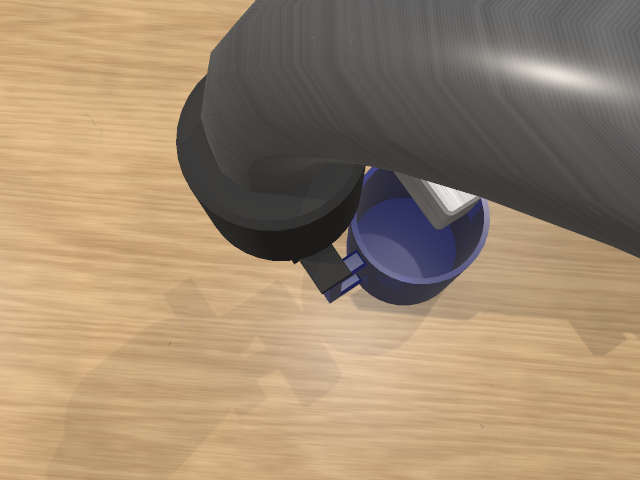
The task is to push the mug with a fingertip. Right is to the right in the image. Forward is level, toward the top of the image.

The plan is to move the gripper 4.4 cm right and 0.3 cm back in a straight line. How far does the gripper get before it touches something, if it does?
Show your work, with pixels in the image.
Path of the gripper's tip: [297, 253] to [362, 257]
Height above the table: 5.2 cm to 5.2 cm
After 2.8 cm, a finger hits the mug at [359, 243].
Answer: About 2.8 cm
